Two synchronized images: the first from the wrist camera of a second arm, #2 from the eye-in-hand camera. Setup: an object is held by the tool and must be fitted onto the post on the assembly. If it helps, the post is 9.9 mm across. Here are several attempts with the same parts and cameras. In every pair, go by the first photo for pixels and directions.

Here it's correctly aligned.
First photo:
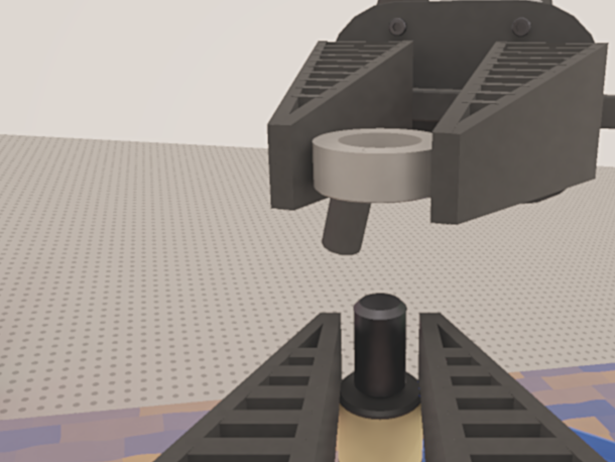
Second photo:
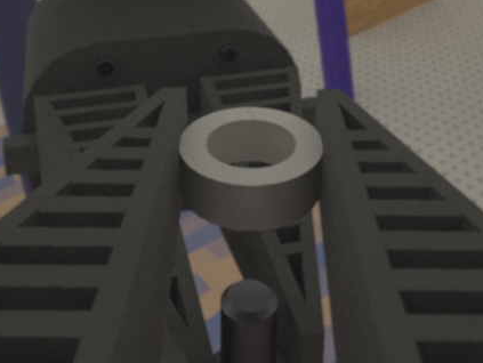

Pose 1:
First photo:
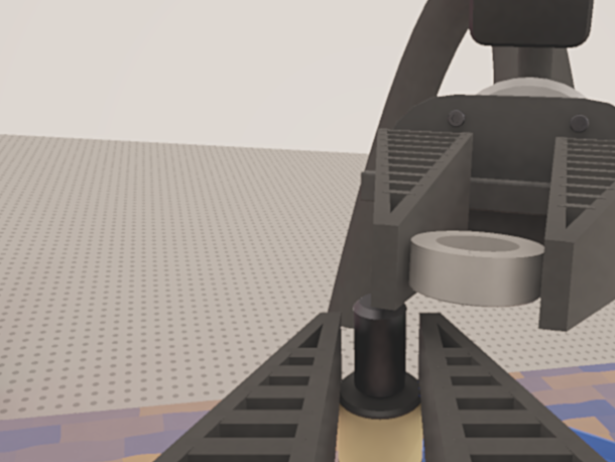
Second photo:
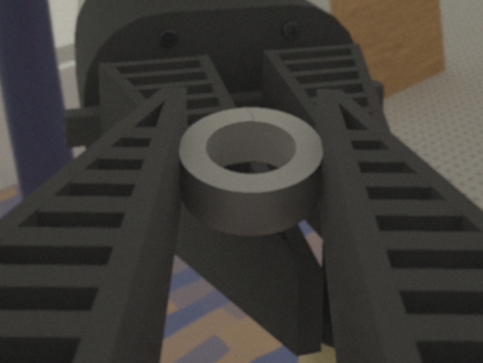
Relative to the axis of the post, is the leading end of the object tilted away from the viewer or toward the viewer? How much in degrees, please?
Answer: 9° toward
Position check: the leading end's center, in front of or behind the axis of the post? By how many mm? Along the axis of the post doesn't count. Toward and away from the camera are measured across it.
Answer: 3.1 mm in front
